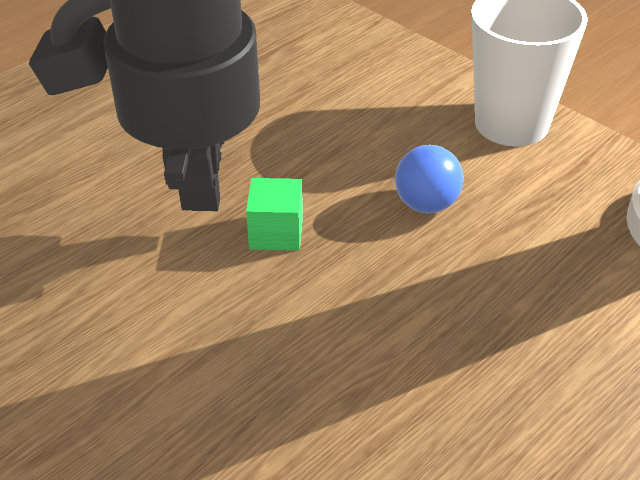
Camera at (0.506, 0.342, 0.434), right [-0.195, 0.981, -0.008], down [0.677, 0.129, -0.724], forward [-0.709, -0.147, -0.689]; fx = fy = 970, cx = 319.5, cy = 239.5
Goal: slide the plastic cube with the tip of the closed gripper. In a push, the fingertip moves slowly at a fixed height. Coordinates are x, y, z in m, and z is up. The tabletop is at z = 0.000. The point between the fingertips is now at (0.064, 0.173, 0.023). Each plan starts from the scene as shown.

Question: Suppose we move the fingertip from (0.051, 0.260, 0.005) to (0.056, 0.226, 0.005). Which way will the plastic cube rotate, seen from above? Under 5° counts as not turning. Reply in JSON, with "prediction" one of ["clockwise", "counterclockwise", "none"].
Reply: {"prediction": "none"}

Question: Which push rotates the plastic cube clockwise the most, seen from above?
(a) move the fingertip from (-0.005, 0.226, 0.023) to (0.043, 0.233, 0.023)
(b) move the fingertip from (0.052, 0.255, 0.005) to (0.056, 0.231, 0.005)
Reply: (a)

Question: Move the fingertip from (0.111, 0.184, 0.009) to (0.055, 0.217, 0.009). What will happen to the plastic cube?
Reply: It slides, and turns clockwise by about 20° (seen from above).

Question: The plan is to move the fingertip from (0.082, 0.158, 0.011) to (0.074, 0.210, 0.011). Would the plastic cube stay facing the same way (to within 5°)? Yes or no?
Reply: No

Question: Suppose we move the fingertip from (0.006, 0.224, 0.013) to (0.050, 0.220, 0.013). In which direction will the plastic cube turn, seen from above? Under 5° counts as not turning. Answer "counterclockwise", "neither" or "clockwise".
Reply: neither

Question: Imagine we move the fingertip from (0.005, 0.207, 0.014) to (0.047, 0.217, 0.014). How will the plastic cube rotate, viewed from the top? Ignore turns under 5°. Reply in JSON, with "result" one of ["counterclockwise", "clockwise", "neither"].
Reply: {"result": "neither"}

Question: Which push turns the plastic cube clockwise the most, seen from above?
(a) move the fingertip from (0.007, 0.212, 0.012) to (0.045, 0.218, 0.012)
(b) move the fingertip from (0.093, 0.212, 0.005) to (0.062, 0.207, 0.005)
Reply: (b)
